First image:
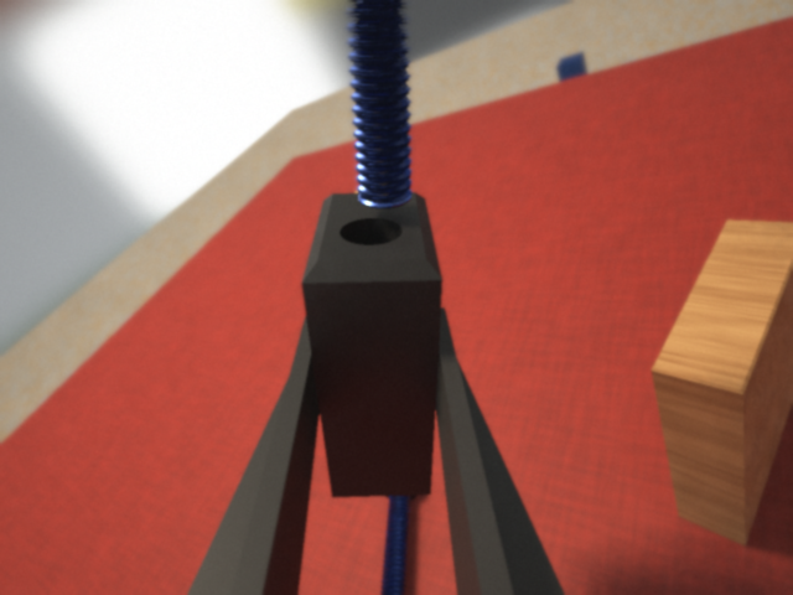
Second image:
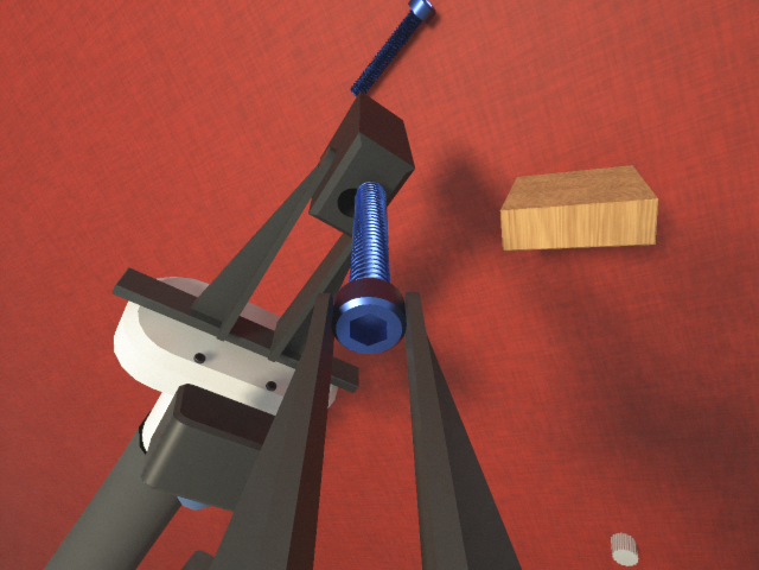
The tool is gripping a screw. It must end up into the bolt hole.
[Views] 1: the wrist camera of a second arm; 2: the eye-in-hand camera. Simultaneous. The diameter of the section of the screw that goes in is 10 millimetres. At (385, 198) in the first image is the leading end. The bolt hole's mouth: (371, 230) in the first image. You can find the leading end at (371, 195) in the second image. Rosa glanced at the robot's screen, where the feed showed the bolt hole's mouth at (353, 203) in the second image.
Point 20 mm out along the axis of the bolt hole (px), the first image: (365, 107)
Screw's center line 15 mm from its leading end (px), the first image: (381, 111)
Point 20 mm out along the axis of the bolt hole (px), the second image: (352, 232)
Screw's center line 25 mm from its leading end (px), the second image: (370, 233)
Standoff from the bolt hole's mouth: 3.0 mm
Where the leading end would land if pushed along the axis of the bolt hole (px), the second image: (370, 191)
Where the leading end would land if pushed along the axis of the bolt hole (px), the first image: (385, 214)
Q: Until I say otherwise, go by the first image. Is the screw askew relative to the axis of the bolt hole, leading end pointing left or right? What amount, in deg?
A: 1 degree right
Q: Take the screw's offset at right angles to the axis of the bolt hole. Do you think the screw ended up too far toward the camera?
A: No
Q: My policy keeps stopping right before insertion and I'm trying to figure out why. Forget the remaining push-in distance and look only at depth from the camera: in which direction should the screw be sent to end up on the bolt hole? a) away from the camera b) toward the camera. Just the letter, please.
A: b
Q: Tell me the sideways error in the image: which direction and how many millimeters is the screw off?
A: Right, 2.6 mm
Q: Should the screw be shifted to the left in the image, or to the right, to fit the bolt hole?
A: It should be shifted to the left.
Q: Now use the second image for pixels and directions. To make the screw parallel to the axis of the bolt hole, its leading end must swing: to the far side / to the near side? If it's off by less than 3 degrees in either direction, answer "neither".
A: neither
